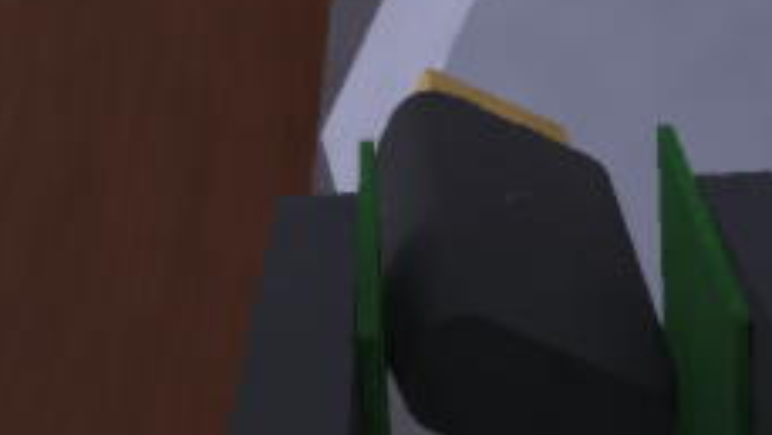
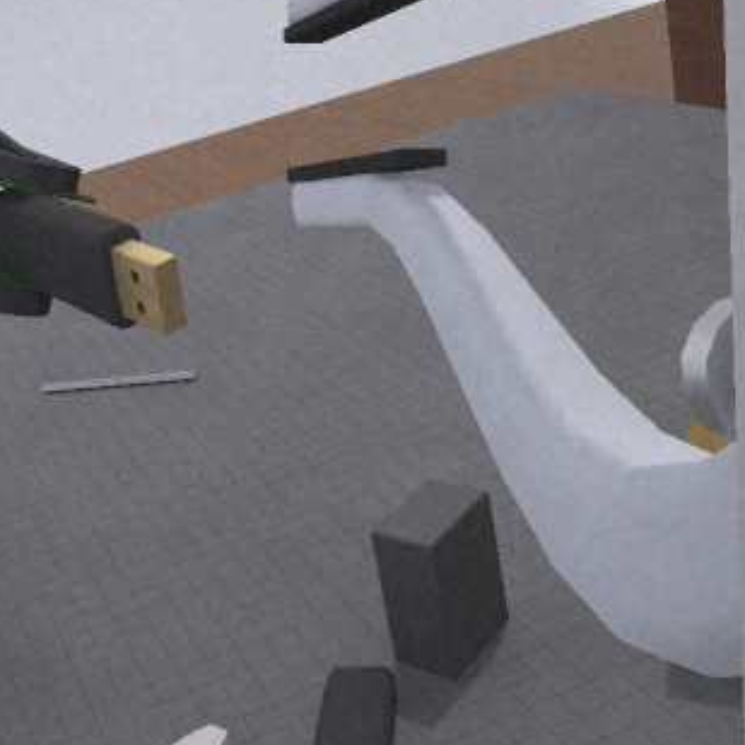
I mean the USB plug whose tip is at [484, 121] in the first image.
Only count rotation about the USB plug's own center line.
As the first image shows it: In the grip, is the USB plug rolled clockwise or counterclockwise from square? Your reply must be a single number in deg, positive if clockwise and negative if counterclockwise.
28
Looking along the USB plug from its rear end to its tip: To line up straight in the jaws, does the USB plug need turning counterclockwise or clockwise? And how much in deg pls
counterclockwise, 28°
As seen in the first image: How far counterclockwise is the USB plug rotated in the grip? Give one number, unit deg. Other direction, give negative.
-28
